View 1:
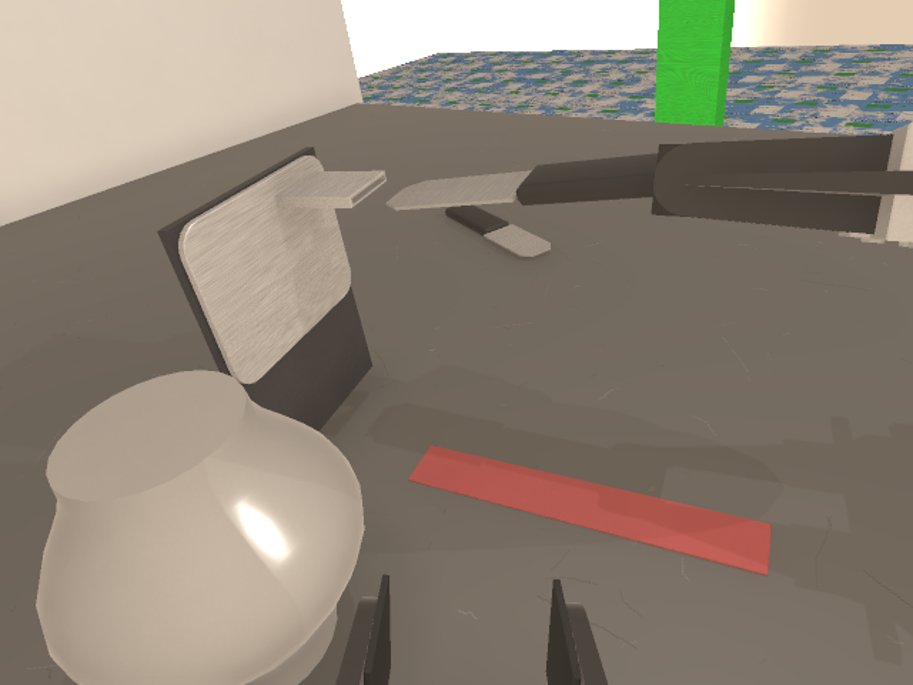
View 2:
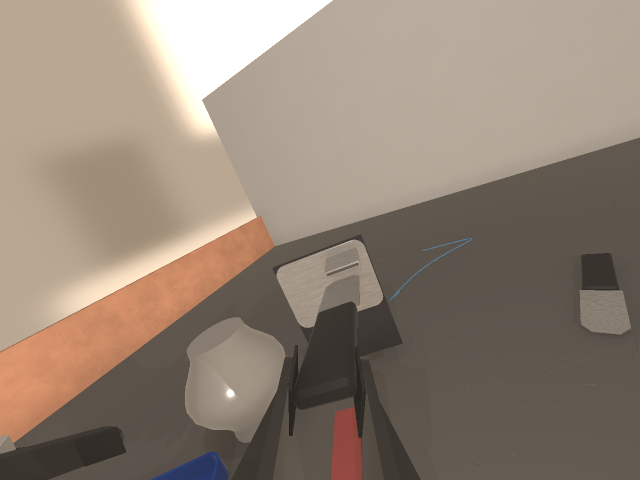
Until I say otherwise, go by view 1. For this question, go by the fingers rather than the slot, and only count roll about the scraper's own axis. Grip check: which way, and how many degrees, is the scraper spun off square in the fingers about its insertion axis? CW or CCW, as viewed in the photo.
CCW 25°
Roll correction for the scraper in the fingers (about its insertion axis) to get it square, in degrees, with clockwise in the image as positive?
25°
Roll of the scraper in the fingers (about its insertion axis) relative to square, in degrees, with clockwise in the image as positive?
-25°
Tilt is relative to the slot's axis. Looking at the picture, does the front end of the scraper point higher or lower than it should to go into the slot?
lower
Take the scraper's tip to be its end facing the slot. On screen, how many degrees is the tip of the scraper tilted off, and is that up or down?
4°, down
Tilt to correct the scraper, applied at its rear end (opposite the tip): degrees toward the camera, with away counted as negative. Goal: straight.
-5°
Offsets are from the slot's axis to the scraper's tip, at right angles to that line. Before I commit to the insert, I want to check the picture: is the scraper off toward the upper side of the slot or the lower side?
It's off toward the lower side in the picture.
